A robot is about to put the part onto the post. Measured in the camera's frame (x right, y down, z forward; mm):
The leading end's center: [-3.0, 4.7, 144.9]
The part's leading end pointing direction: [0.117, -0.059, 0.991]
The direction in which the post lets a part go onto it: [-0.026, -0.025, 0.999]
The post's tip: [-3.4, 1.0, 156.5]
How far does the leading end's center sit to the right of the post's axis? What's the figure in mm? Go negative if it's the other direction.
0
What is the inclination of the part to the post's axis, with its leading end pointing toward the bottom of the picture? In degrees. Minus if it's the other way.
-2.0
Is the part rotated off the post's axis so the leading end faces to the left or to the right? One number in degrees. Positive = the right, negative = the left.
8.2
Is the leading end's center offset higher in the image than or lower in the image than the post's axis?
Lower
